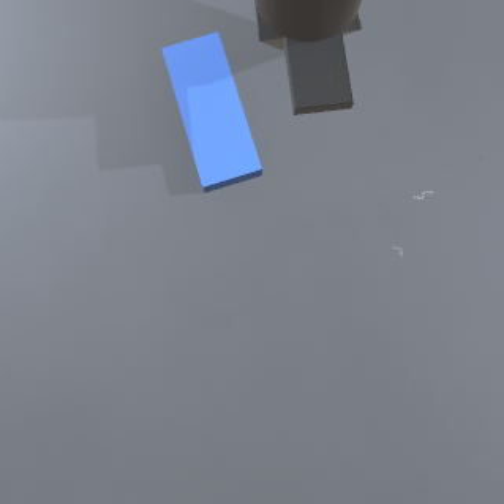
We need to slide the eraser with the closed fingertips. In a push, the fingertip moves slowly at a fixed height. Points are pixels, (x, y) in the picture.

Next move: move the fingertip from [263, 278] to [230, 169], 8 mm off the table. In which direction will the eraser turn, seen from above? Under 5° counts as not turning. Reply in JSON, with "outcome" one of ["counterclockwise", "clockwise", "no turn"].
{"outcome": "no turn"}
